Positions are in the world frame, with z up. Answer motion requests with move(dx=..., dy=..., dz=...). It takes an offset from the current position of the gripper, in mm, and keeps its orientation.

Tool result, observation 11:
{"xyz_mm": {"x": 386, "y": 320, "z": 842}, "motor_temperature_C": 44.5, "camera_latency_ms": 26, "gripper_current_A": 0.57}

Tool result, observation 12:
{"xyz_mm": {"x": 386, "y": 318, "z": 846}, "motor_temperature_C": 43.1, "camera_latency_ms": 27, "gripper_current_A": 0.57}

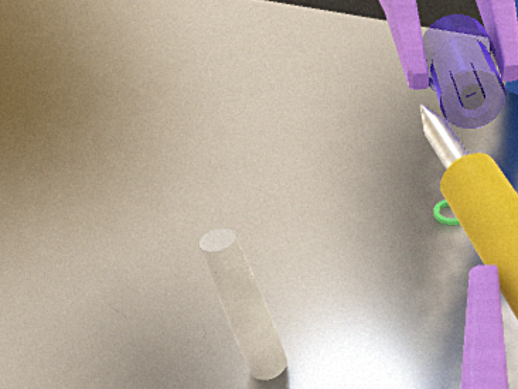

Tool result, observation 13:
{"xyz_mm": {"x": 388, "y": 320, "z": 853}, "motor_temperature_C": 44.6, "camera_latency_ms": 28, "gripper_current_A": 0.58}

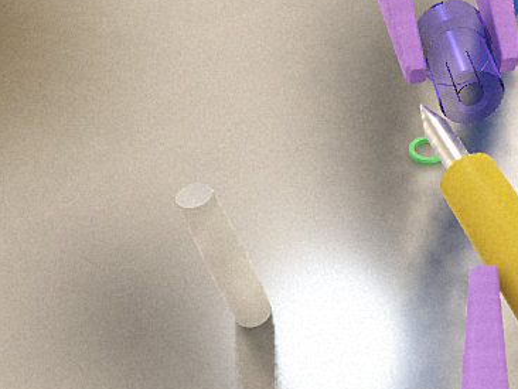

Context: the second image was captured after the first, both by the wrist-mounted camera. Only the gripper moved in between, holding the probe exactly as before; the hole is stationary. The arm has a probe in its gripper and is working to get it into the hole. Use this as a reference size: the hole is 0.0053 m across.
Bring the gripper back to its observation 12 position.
move(dx=-2, dy=-2, dz=-7)
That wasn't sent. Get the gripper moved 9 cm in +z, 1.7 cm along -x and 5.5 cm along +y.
move(dx=-17, dy=55, dz=90)
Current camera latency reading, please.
28 ms
